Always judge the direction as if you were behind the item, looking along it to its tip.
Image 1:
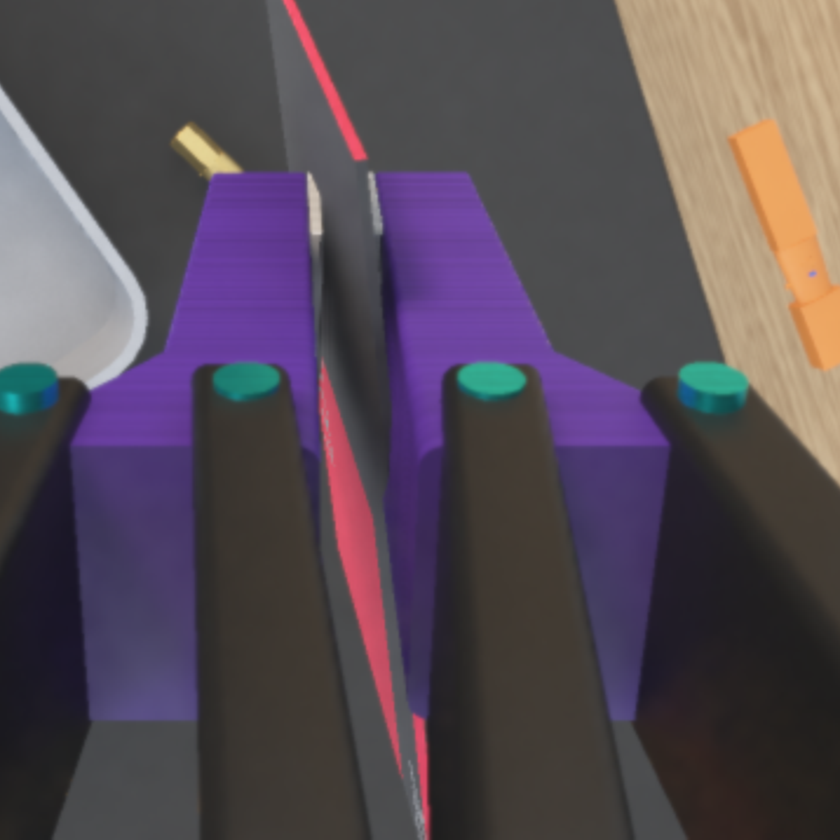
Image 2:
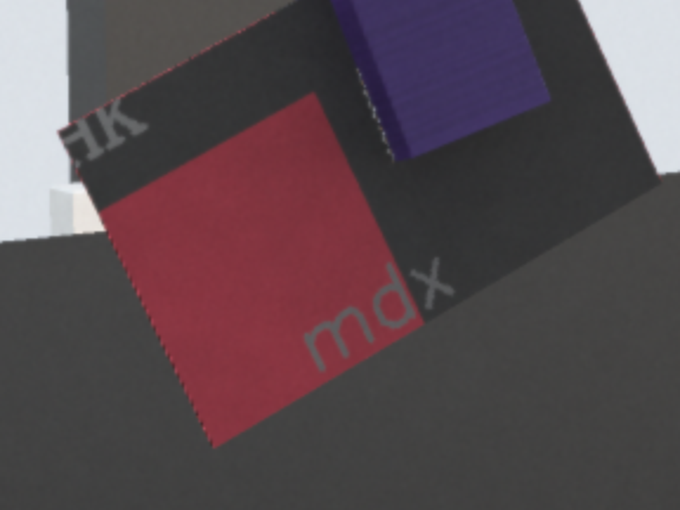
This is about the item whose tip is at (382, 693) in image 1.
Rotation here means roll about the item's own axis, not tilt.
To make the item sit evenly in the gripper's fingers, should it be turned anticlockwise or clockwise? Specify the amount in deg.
9° clockwise

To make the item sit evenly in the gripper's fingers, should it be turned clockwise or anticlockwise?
clockwise
